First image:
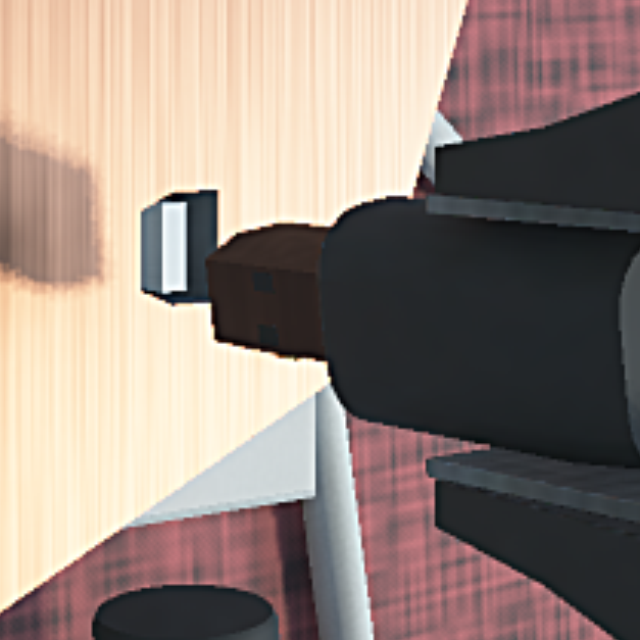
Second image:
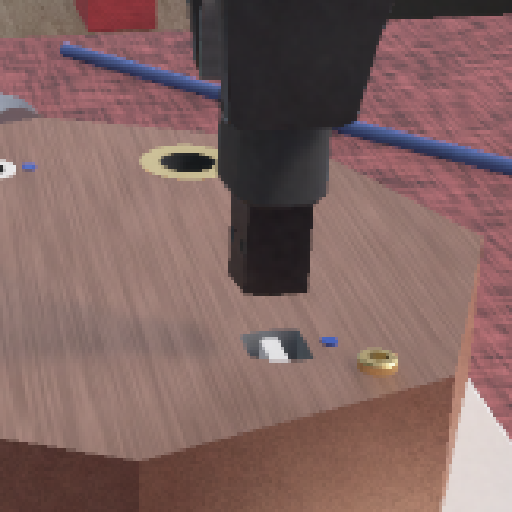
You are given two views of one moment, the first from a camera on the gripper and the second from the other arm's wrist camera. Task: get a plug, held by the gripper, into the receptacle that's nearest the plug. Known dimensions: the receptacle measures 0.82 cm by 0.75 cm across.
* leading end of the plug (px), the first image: [246, 288]
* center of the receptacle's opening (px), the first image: [180, 248]
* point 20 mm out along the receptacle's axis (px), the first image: [385, 273]
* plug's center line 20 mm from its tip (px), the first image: [474, 320]
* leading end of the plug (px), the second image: [265, 282]
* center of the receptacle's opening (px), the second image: [275, 345]
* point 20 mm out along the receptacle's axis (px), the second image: [285, 190]
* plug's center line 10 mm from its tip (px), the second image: [269, 202]
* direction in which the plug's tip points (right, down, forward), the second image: [0.03, 0.92, 0.40]
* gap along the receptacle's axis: 9 mm
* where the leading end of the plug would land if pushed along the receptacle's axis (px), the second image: [261, 353]
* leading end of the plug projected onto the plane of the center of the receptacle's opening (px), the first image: [157, 276]
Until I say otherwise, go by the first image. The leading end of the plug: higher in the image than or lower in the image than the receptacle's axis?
lower
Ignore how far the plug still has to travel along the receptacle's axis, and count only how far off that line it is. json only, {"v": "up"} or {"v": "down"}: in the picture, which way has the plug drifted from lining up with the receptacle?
{"v": "down"}
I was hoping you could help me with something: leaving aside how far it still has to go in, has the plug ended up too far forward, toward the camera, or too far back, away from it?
forward
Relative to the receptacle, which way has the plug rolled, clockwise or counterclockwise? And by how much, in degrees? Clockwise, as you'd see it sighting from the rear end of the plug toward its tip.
8.0° counterclockwise
